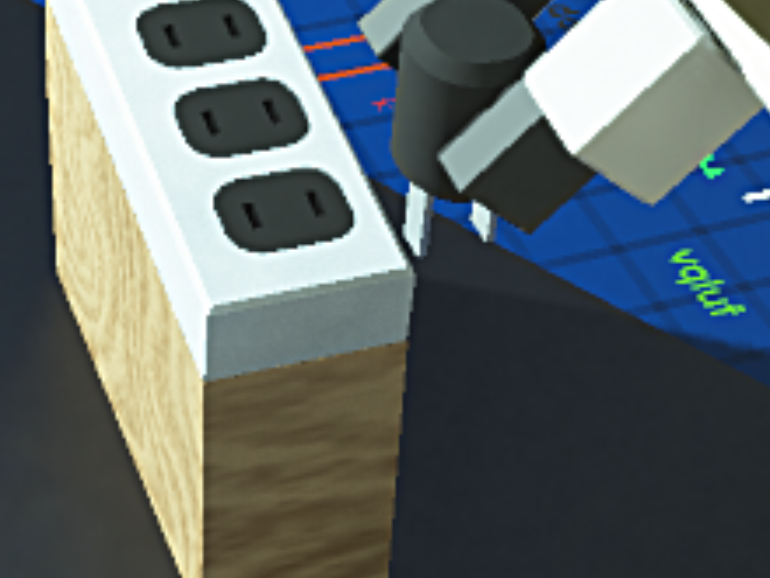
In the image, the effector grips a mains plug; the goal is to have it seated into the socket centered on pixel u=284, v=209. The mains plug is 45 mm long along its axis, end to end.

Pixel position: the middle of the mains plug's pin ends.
(448, 239)

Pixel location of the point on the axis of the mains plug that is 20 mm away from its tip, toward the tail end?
(460, 148)

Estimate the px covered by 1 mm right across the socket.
5.3

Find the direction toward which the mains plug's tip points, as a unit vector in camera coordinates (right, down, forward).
[-0.03, 0.69, 0.72]

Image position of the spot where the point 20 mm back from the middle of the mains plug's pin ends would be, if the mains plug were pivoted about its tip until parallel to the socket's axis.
(462, 153)

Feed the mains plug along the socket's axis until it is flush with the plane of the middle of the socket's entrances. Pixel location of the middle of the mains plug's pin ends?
(431, 350)

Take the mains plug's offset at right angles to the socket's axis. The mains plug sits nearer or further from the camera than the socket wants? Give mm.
Nearer, 32.2 mm.

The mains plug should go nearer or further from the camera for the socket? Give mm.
Further, 32.2 mm.

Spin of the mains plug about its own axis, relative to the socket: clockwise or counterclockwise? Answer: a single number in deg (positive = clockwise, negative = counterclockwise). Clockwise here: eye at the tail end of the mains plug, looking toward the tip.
-3

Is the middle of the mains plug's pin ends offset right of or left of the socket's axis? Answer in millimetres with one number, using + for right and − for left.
30.1

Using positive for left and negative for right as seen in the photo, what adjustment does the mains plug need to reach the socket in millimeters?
+30.1 mm

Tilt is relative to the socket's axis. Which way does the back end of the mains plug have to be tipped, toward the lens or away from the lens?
Toward the lens

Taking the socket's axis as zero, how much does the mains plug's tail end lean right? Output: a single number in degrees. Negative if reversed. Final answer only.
-1

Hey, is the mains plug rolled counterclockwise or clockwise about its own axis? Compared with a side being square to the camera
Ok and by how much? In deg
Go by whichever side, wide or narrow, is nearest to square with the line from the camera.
29 degrees counterclockwise
